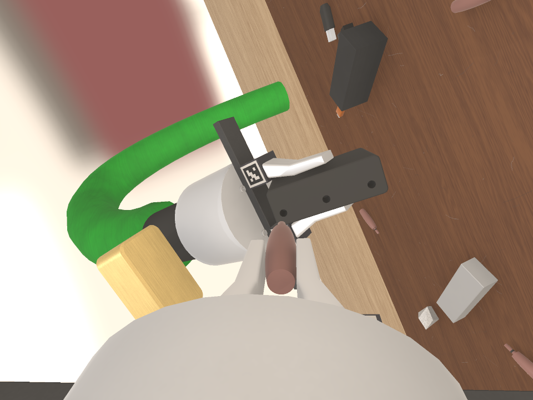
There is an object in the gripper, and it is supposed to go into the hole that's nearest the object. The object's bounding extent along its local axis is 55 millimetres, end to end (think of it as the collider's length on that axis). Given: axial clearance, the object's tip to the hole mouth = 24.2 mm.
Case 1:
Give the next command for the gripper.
Tilt the object's back end 3 deg left, pivoting on its tip. Move the object 1.5 mm away from the camera. Then push it straight in.
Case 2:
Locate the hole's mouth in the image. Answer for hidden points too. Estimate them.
[283, 213]
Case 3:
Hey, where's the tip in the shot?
[281, 224]
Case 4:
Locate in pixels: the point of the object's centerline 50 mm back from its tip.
[281, 274]
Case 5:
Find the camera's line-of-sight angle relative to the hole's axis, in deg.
18 deg
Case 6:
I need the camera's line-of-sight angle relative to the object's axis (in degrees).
19 deg
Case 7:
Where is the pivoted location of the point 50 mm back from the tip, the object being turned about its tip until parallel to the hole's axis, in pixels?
[274, 274]
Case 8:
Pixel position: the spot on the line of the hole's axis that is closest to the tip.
[281, 227]
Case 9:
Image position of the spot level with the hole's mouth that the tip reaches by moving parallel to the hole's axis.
[283, 210]
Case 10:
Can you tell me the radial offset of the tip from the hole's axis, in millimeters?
1.5 mm
